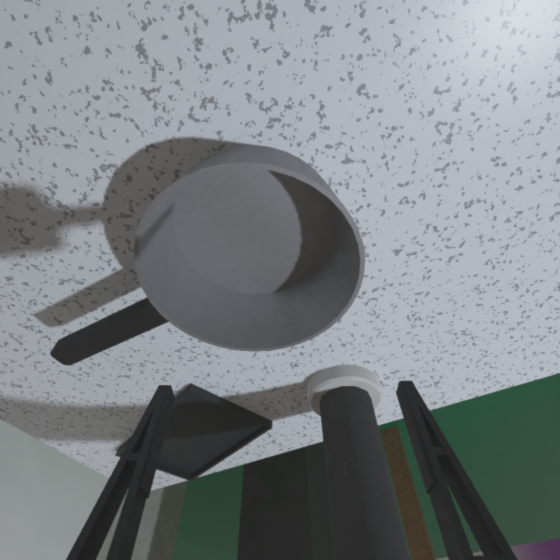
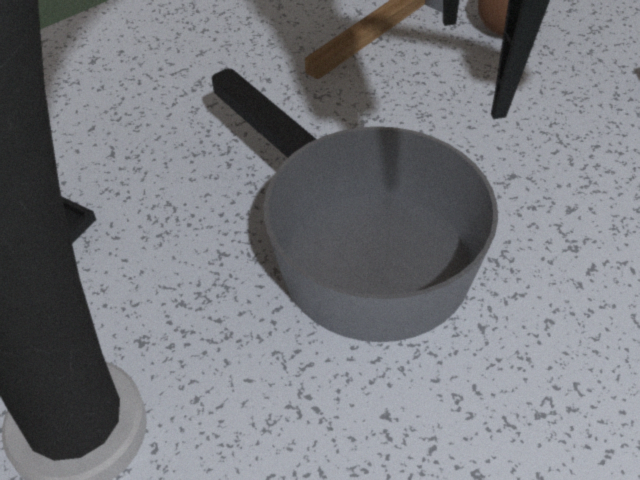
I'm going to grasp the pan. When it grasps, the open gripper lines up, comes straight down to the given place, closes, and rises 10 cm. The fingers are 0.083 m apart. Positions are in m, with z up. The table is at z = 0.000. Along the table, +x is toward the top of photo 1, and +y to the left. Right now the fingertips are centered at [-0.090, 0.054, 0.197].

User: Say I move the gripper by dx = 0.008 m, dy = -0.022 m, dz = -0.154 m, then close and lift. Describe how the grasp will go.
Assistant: It swings in the fingers, since they grip too far from its center of mass.
